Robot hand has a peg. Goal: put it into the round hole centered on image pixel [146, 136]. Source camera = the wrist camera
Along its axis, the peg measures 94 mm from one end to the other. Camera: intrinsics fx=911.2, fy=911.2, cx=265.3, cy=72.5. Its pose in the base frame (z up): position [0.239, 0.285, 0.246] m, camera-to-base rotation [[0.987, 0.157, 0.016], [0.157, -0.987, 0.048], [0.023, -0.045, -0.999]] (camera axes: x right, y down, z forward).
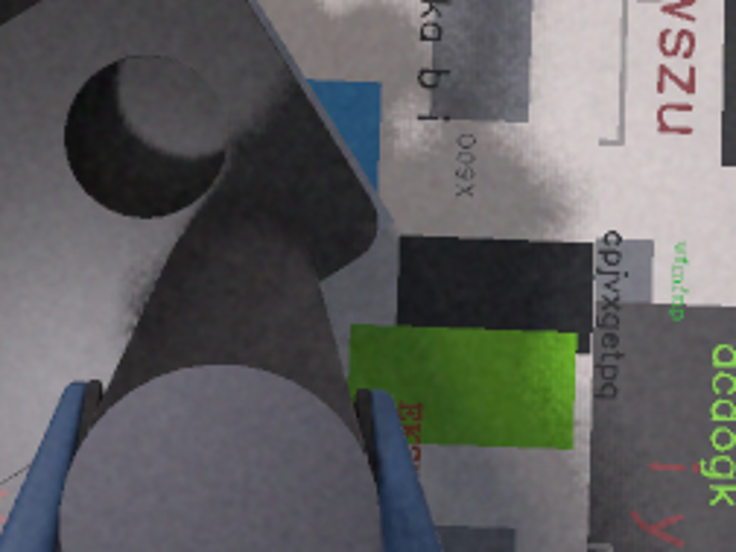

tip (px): [240, 284]
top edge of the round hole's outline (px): [146, 54]
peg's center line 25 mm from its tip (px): [237, 319]
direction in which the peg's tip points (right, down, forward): [-0.01, -0.01, 1.00]
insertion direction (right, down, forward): [-0.02, 0.04, 1.00]
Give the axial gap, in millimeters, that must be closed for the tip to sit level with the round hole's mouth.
Hard to tell when looking along the axis: probably 4 to 24 mm. A side view would help.
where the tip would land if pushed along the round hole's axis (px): [240, 275]
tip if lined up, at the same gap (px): [141, 137]
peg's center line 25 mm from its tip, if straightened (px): [239, 311]
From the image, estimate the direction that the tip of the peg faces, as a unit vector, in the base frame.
[0.01, 0.06, -1.00]
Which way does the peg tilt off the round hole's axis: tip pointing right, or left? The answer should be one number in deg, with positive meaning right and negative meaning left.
1
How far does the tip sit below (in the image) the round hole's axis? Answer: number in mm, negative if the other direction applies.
29
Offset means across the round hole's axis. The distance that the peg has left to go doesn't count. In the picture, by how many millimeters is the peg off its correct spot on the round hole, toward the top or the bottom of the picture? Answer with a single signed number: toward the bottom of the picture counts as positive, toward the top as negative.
+29 mm
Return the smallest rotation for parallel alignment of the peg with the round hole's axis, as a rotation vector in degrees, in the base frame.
[-3, 0, 0]
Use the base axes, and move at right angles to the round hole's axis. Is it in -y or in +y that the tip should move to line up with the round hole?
+y
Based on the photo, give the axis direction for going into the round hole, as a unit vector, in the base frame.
[0.00, 0.00, -1.00]
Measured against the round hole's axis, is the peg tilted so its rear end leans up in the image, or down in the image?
down
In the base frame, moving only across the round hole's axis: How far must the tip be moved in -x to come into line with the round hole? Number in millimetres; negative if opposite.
24
